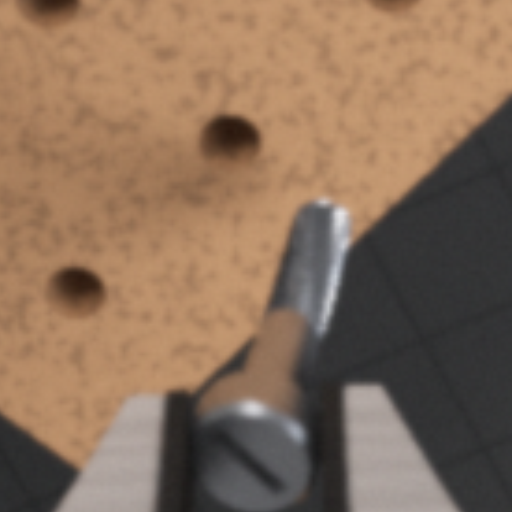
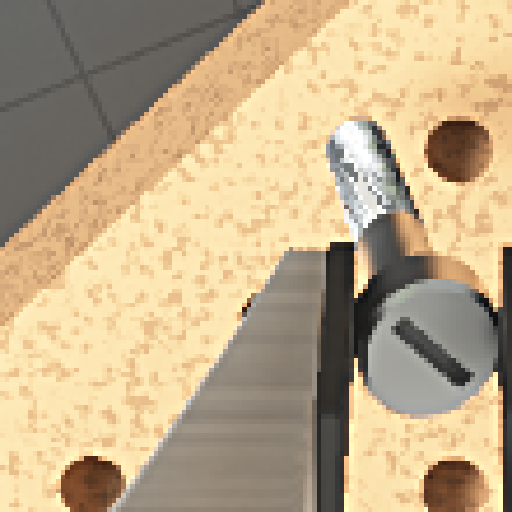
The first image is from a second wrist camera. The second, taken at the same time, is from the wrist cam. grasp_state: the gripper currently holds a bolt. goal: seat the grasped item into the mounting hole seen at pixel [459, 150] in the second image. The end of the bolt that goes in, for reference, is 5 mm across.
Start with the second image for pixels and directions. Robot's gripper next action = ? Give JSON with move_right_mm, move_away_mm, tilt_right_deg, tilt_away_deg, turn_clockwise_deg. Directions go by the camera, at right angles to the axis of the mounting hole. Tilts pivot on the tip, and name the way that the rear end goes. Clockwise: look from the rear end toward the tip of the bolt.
{"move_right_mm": 7.8, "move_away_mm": 3.5, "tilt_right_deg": -11, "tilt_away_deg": 1, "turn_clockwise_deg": 0}

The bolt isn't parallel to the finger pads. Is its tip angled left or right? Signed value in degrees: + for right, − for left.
-11
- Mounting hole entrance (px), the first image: (229, 142)
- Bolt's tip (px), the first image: (323, 223)
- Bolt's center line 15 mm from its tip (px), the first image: (288, 336)
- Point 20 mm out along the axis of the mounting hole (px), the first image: (225, 283)
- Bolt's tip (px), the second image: (357, 147)
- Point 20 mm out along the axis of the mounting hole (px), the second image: (460, 281)
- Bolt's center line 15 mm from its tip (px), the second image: (393, 244)
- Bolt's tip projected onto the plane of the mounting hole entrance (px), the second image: (361, 105)
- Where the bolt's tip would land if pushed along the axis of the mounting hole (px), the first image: (321, 175)
